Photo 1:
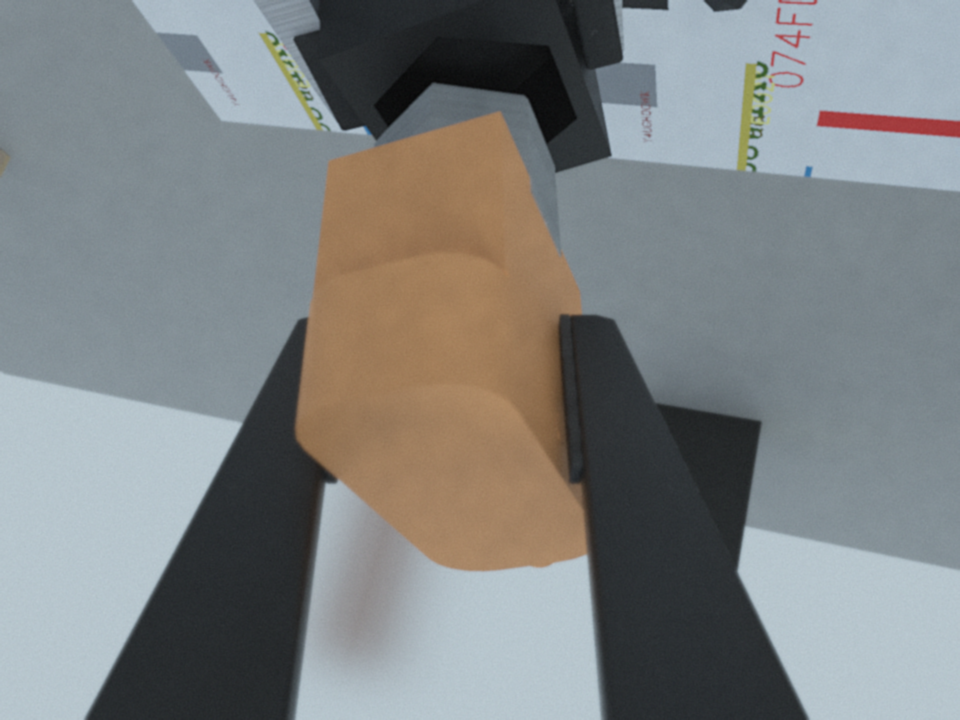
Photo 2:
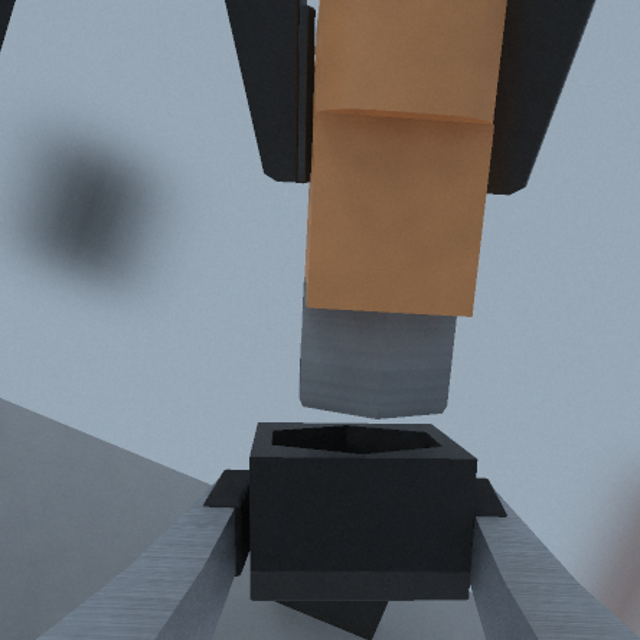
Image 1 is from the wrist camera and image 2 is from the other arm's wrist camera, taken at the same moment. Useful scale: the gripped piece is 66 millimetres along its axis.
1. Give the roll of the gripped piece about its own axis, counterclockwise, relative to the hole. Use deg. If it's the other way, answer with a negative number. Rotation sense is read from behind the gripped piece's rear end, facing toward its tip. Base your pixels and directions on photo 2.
-1
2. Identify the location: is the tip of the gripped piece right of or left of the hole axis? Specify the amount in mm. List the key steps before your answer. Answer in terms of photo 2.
Tip at (369, 401), hole at (353, 438)
Gap along the axis ≈ 7.1 mm
Pushed straight in, it lands at (368, 438)
Its miss has a component of 14.5 px right
Scale that way ≈ 5.1 px/mm
Offset = 14.5 / 5.1 = 2.8 mm
So: right, 2.8 mm
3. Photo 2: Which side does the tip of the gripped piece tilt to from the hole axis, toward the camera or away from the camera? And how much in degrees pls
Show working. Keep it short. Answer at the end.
Tip at (369, 401)
50 mm back along its center line: (390, 118)
If it were straight, that would be at (377, 123)
The difference has a component of 6.3 px toward the camera
At about 1.33 px/mm, that's 6.3 / 1.33 = 4.7 mm
Its rear end leans asin(4.7 / 50) = 5° that way, so its tip points away from the camera
So: away, 5 degrees
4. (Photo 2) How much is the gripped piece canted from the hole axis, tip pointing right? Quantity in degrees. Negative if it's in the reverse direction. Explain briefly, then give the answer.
Tip at (369, 401)
50 mm back along its center line: (390, 118)
If it were straight, that would be at (377, 123)
The difference has a component of 12.7 px right
At about 5.66 px/mm, that's 12.7 / 5.66 = 2.2 mm
Its rear end leans asin(2.2 / 50) = 3° that way, so its tip points left
So: -3
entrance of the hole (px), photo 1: (477, 112)
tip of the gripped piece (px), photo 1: (465, 148)
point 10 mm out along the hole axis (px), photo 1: (482, 155)
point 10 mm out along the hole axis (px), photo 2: (354, 386)
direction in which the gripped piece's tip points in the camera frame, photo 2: [-0.06, 0.94, 0.33]
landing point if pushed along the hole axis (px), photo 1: (462, 118)
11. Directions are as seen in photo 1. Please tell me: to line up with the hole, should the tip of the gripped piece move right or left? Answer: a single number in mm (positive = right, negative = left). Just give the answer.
+2.7
